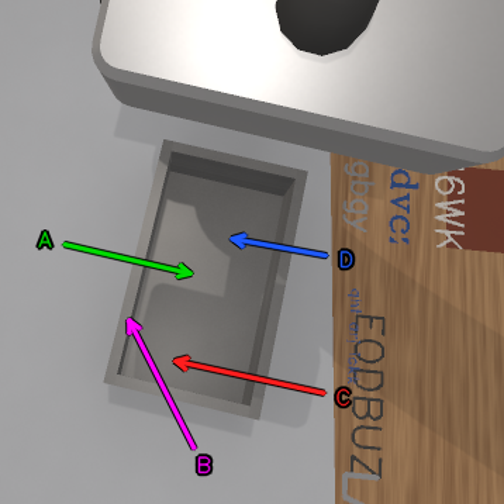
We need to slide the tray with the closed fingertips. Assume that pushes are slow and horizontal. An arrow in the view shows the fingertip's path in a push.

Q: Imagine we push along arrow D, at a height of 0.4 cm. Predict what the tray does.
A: It slides, and turns counterclockwise by about 25° (seen from above).
